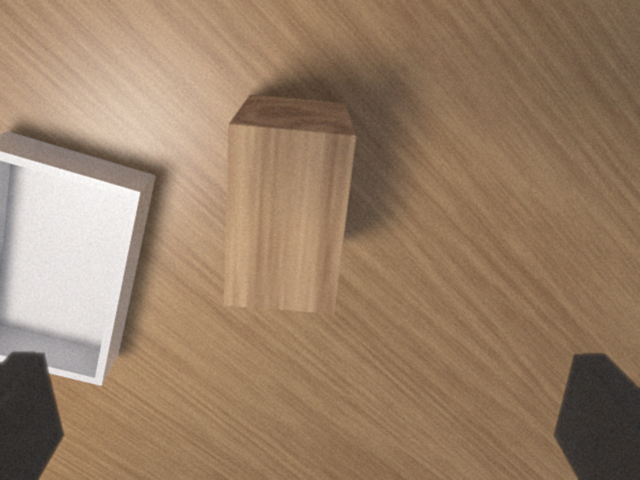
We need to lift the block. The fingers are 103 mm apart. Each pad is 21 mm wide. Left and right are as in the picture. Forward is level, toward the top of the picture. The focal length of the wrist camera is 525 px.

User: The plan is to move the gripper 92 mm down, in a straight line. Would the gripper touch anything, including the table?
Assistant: No.

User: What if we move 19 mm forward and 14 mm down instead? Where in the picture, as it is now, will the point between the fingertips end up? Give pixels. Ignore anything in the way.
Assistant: [310, 279]

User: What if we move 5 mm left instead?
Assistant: [285, 395]

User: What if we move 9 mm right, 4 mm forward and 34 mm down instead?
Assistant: [346, 294]
